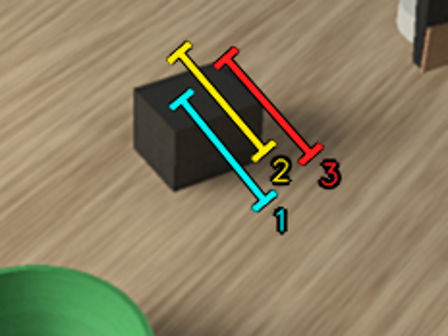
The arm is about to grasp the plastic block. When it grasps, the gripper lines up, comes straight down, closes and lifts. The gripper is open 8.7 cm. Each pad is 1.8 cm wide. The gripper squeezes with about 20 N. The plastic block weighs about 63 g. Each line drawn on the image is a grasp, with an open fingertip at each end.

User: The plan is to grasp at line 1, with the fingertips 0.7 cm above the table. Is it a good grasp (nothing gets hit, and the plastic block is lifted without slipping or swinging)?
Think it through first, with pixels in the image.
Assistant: Open fingertips: (181, 99) and (264, 201)
Way in: clear.
The fingers overlap it by 2.9 cm from their tips.
Width at the pads: 3.9 cm
Once gripped, the pads press on it head-on.
Weight: about 63 g
Center of mass: (197, 125), 0.9 cm horizontally from the middle of where it's gripped
The pads can hold that.
Answer: Yes
